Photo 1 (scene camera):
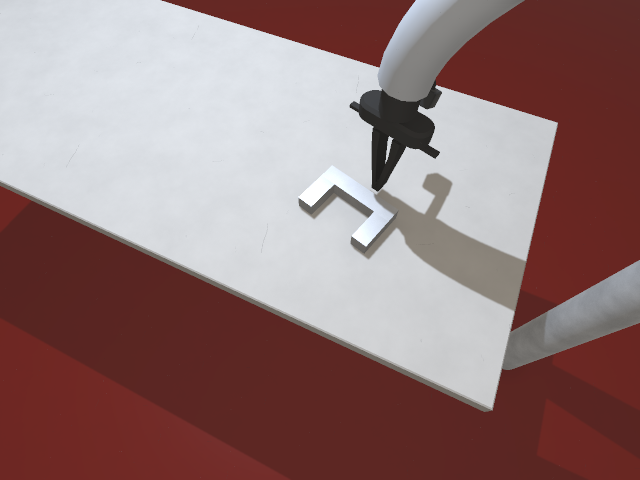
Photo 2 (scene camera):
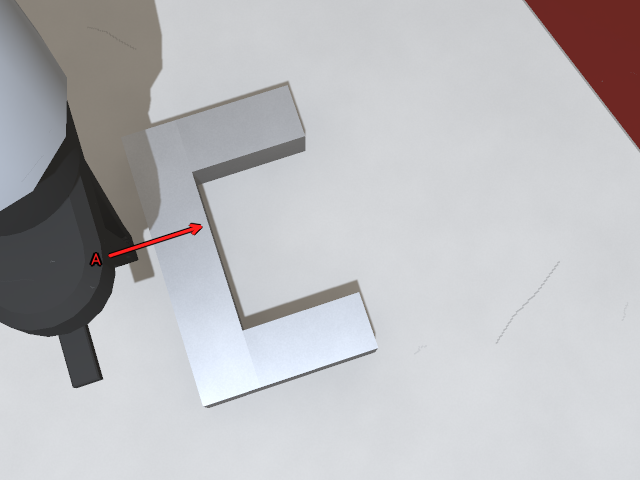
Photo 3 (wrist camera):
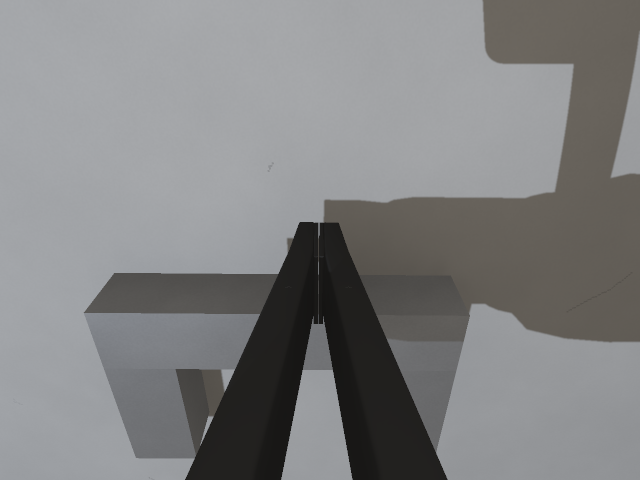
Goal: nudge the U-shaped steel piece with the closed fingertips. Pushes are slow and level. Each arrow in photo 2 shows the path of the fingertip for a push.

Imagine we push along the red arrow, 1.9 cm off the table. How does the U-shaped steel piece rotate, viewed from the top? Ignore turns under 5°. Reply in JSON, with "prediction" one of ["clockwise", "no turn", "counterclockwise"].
{"prediction": "clockwise"}
